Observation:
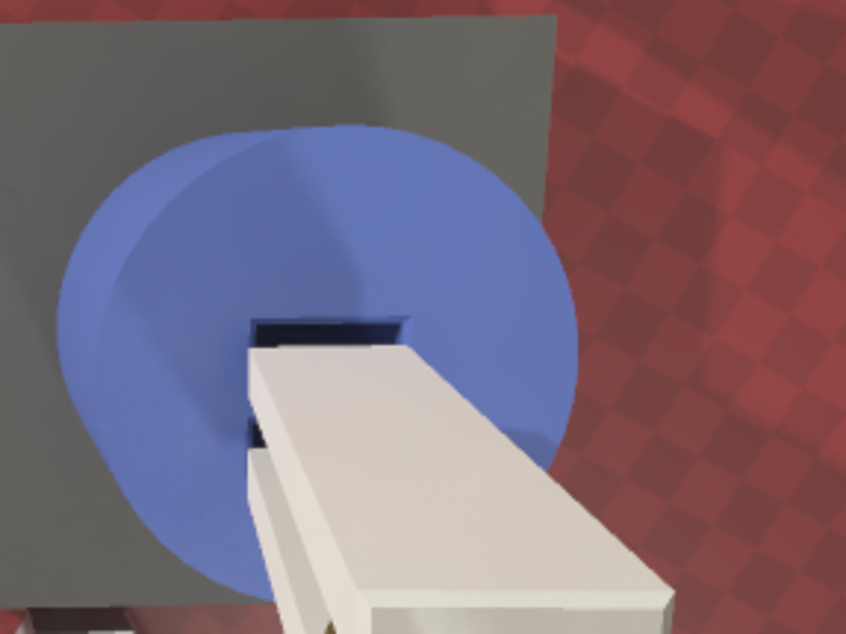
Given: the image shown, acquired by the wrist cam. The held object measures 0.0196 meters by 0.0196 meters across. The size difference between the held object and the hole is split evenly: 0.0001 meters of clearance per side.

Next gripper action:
Tilt the held object's back end 8° to the right and 2° toward the top of the picture, pivoting on its tip. Move the held object 3 mm to the right and 2 mm toward the top of the picture. Then push it straight in.
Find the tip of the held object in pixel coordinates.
(324, 420)
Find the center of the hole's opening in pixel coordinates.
(328, 397)
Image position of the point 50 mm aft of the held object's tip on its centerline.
(386, 528)
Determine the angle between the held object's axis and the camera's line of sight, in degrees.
14°
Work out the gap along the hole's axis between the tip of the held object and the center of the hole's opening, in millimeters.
9 mm
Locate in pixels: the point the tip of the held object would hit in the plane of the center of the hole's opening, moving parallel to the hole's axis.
(307, 408)
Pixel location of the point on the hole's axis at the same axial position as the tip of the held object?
(345, 408)
